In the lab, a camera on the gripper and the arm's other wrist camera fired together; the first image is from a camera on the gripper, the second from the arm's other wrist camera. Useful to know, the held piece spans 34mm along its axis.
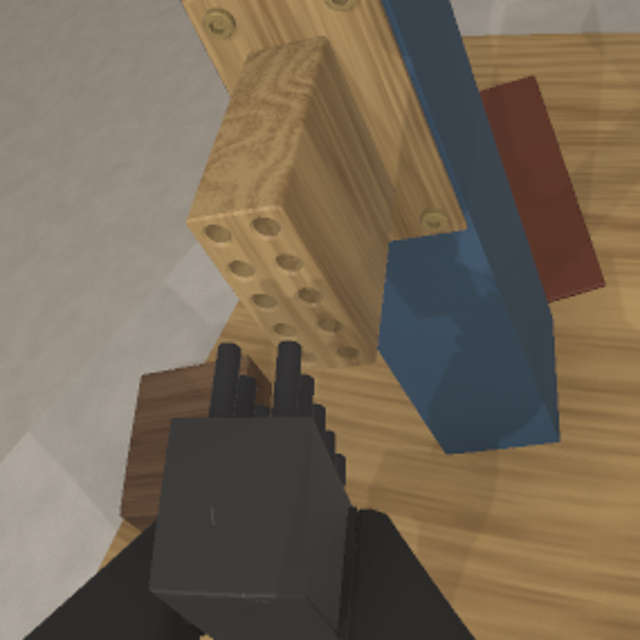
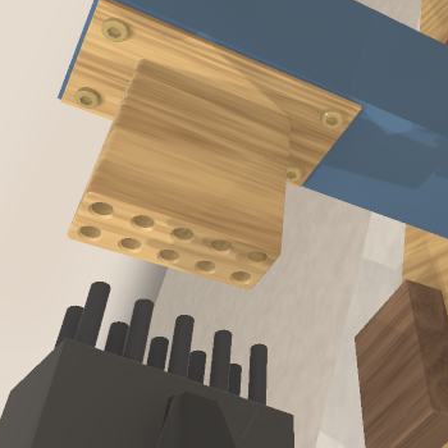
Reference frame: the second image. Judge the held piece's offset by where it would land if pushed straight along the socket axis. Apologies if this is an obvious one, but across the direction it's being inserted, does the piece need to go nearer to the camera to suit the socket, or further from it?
further
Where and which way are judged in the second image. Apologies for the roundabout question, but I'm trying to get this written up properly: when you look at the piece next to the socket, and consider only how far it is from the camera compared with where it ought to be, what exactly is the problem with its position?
It's too close to the camera
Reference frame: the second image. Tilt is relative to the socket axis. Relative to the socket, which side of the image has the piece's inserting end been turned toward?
Left
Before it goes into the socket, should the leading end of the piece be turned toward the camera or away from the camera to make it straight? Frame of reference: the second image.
toward
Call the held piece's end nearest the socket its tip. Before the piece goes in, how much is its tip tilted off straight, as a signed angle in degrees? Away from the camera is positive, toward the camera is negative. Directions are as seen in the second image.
+4°
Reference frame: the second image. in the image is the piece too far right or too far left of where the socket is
too far right
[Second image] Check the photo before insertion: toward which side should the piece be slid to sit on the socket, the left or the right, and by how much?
The left, 2.8 mm
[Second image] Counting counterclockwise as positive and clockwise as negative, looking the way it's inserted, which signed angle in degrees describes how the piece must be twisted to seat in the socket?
12°
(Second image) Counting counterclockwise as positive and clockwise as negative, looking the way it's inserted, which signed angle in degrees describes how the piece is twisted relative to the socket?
-12°
